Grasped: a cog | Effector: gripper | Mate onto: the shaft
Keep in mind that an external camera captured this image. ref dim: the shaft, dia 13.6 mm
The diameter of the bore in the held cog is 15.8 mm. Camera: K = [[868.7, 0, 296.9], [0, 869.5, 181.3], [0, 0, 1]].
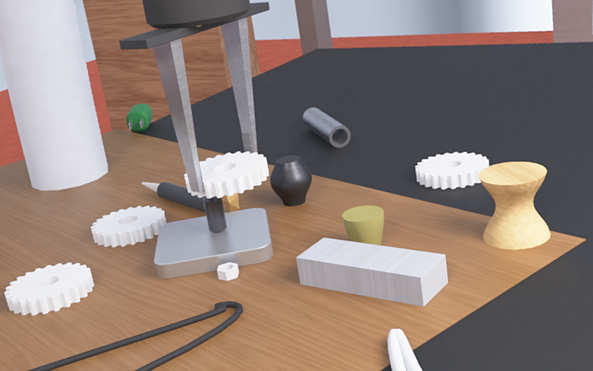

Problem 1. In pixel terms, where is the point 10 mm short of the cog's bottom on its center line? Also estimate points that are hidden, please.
(225, 167)
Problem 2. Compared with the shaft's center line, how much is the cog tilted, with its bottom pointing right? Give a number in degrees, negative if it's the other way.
2
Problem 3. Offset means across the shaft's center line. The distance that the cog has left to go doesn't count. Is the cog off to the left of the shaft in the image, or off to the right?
It's off to the right.
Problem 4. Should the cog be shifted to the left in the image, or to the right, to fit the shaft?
It should be shifted to the left.
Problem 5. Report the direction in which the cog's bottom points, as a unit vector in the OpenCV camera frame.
[0.17, 0.91, 0.37]
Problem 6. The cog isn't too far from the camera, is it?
No, it isn't.
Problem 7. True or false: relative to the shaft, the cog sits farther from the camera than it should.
False
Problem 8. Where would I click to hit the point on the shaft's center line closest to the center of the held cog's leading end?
(208, 178)
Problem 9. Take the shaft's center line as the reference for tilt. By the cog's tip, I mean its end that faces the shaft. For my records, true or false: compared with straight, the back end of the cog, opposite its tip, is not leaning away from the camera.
True
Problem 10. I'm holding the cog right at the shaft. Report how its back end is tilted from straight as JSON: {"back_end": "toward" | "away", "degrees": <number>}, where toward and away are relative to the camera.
{"back_end": "toward", "degrees": 2}
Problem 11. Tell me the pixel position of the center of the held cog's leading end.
(228, 180)
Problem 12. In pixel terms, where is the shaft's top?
(211, 195)
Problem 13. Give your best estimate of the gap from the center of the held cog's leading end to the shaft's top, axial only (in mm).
13.3 mm
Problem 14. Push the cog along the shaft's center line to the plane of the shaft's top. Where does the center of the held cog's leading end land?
(231, 198)
